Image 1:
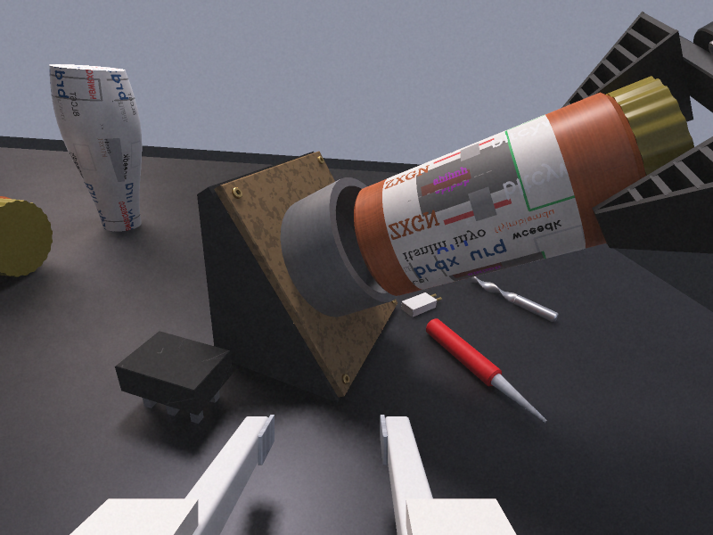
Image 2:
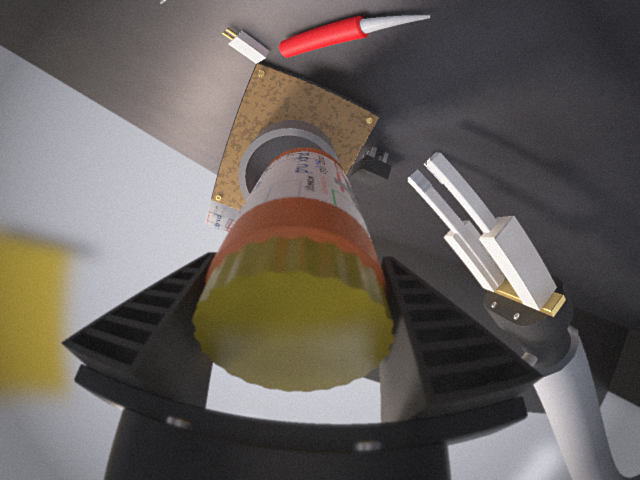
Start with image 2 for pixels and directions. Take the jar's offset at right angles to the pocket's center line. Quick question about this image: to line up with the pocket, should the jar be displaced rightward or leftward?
It should be displaced leftward.

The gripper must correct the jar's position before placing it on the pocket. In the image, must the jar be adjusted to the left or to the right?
To the left

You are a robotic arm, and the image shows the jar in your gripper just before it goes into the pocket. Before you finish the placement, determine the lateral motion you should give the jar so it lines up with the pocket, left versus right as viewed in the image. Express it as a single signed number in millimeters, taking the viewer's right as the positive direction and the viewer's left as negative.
-9.9 mm

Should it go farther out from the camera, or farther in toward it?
Farther in toward the camera, 1.8 mm.

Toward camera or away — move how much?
1.8 mm toward the camera.

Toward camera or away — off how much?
1.8 mm away from the camera.

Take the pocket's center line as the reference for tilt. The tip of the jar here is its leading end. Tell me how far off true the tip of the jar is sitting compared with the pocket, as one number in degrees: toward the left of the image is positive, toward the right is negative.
-2°

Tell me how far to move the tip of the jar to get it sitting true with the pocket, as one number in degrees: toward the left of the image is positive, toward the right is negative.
2°

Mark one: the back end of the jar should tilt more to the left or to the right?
right

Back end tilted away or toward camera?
toward
